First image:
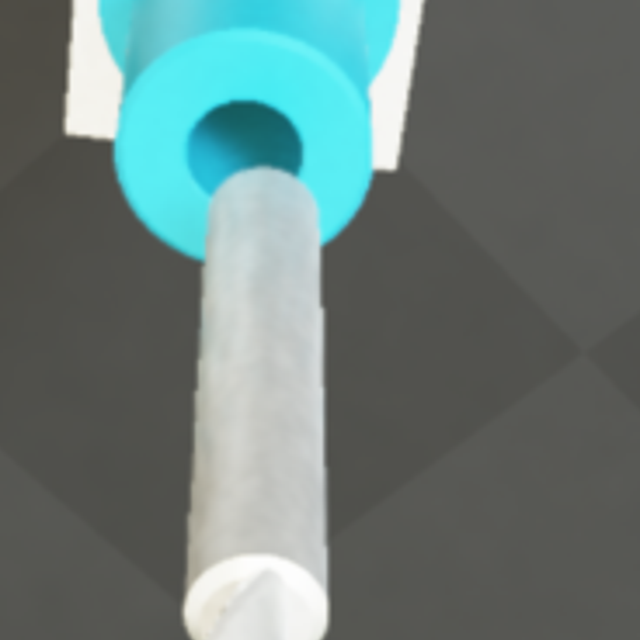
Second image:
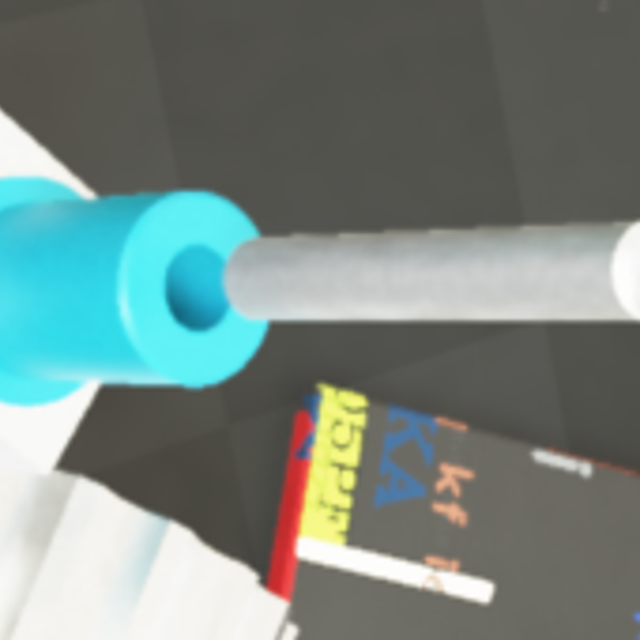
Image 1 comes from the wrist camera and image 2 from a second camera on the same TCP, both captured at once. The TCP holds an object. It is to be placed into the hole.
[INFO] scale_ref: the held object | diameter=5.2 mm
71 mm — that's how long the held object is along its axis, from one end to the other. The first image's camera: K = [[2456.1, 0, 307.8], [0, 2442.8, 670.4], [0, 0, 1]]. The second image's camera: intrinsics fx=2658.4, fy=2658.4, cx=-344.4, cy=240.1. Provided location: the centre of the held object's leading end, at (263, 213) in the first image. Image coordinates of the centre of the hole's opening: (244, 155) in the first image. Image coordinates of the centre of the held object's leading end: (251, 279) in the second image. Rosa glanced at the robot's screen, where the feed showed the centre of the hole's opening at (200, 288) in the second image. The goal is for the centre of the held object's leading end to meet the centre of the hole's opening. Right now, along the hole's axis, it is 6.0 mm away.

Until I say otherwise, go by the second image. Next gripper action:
Move the object 0.5 mm toward the bottom of the picture and 0.8 mm away from the viewer. Then push it straight in.
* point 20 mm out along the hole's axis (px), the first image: (237, 366)
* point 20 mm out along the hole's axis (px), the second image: (421, 284)
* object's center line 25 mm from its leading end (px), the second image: (554, 273)
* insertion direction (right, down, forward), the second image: [-0.46, 0.03, 0.89]
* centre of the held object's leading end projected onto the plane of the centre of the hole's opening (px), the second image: (190, 280)
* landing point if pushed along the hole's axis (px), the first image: (264, 156)
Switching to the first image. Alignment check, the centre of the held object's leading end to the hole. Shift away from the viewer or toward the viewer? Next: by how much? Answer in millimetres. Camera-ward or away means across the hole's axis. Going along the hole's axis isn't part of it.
0.0 mm
